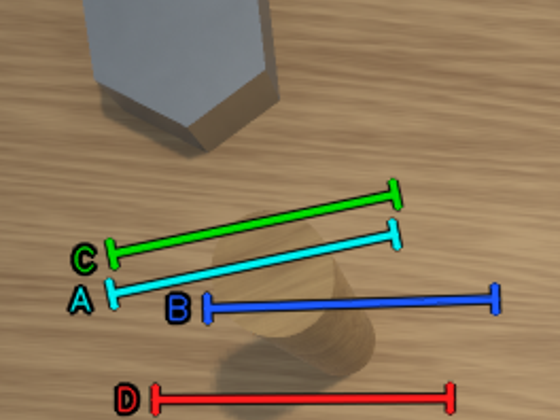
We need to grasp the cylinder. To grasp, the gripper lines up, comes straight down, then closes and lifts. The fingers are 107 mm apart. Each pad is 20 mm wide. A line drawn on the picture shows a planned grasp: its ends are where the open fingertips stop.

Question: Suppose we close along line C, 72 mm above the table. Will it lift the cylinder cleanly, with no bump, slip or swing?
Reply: No.
